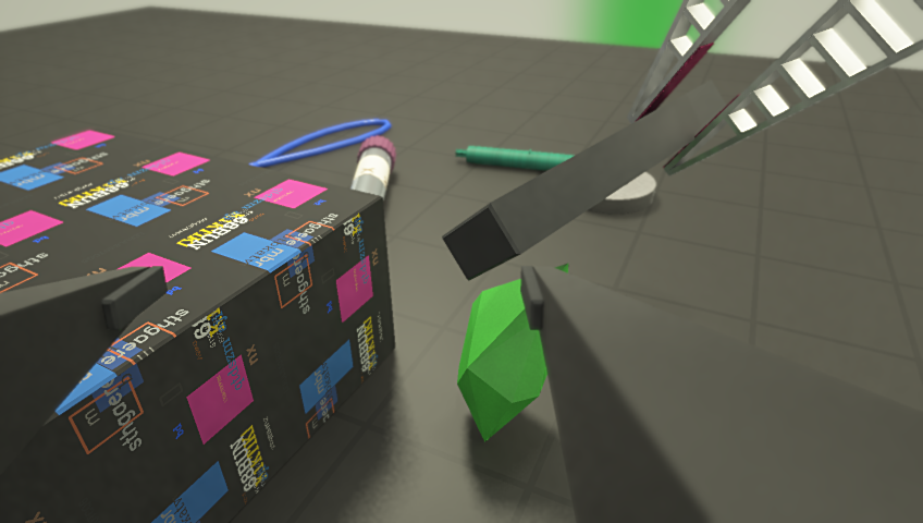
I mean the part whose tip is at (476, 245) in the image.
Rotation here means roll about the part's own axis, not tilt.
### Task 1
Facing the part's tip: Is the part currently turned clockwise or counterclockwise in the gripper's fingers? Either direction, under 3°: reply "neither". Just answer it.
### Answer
clockwise

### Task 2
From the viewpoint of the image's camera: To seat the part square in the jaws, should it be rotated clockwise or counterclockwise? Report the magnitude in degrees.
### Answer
counterclockwise, 12°

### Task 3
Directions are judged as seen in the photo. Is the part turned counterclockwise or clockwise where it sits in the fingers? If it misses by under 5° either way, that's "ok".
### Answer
clockwise

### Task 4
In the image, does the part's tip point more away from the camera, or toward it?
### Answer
toward
